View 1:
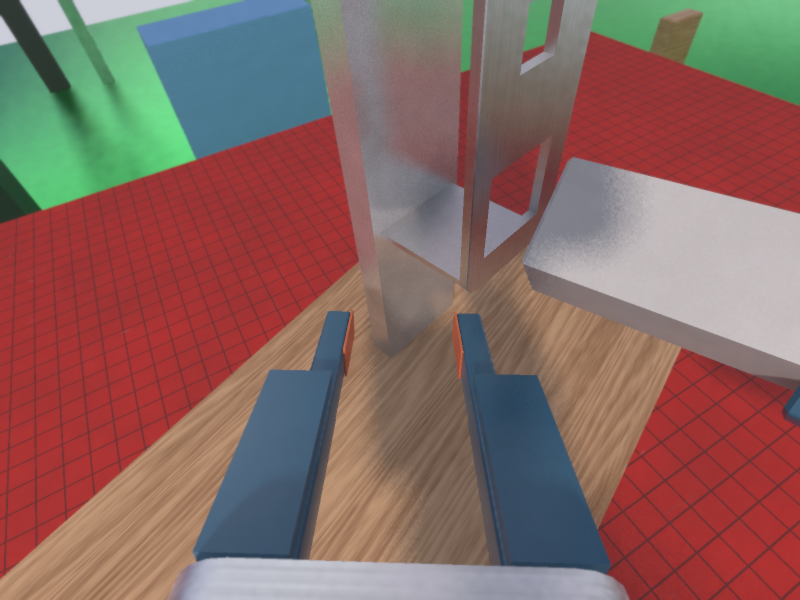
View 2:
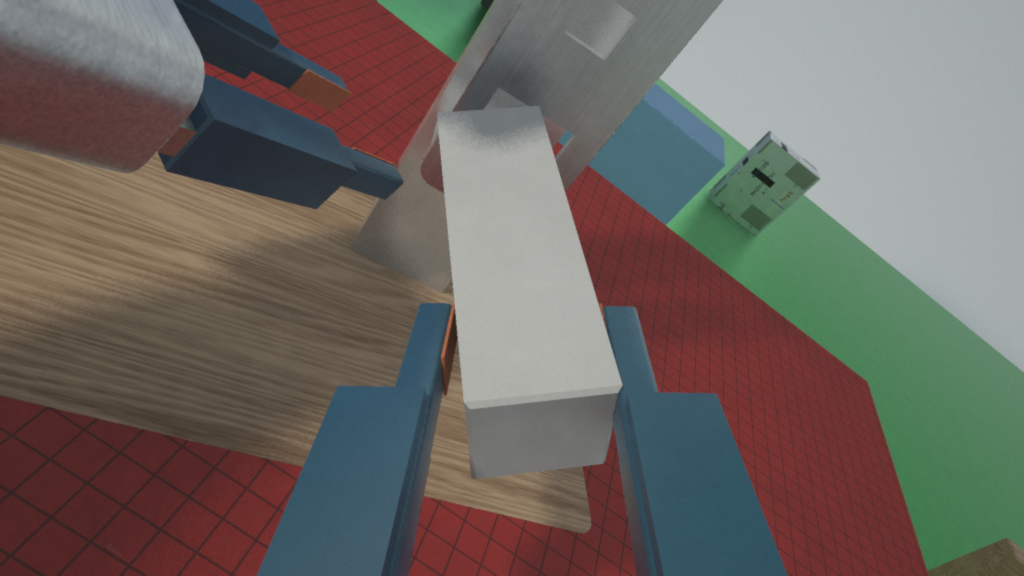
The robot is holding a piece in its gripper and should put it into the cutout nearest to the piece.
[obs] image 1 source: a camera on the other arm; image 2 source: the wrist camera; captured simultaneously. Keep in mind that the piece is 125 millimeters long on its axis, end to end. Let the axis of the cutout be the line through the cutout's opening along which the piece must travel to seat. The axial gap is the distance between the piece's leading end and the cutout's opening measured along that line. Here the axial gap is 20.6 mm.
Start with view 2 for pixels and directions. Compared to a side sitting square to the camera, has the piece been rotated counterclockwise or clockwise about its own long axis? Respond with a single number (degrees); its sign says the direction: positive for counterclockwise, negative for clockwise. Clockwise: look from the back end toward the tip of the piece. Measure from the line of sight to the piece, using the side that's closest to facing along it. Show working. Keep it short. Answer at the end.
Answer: Across its tip, its midline runs from (443, 153) to (533, 147)
Square to the camera, that would run from (444, 158) to (533, 142)
So it's rolled about 7° clockwise
Answer: -7
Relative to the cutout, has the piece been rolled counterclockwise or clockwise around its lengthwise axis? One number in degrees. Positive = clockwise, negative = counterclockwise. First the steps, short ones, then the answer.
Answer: Across its tip, its midline runs from (443, 153) to (533, 147)
Matched to the cutout, that would run from (449, 132) to (526, 167)
So it's rolled about 33° counterclockwise
Answer: -33
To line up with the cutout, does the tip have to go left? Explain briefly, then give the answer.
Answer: Tip at (489, 150), cutout at (512, 147)
Gap along the axis ≈ 20.6 mm
Pushed straight in, it lands at (492, 126)
Its miss has a component of 22.3 px left
Scale that way ≈ 2.42 px/mm
Offset = 22.3 / 2.42 = 9.2 mm
Answer: no
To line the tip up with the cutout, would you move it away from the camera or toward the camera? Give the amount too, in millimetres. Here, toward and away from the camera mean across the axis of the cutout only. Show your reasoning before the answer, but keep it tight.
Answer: View 2: tip at (489, 150), cutout at (512, 147)
View 1: tip at (547, 229), cutout at (516, 198)
Let g be the gap along the axis, d the offset away from view 2's camera, and s the offset to the right in view 2
s ≈ -9.2 mm
In view 2 it looks 1.9 mm out along the axis: 0.47 g + 0.88 d + 0.03 s = 1.9
In view 1 it looks 14.3 mm out along the axis: 0.92 g + 0.37 d + 0.16 s = 14.3
Solving: g = 20.6 mm, d = -8.5 mm
Answer: away, 8.5 mm
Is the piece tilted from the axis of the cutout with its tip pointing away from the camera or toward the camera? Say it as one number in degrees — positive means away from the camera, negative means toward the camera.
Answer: -6
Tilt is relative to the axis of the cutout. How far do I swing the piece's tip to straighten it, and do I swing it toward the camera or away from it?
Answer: 6°, away from the camera
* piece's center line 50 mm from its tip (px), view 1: (706, 280)
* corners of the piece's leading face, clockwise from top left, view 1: (567, 161), (568, 204), (530, 285), (521, 260)
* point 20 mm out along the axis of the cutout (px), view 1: (562, 219)
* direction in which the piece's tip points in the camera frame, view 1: [-0.83, -0.38, 0.41]
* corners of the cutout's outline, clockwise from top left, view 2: (498, 87), (575, 135), (525, 200), (451, 158)
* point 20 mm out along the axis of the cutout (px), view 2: (511, 171)
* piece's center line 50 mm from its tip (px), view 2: (505, 238)
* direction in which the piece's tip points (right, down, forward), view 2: [-0.13, -0.73, 0.67]
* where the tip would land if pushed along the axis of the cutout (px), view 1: (499, 206)
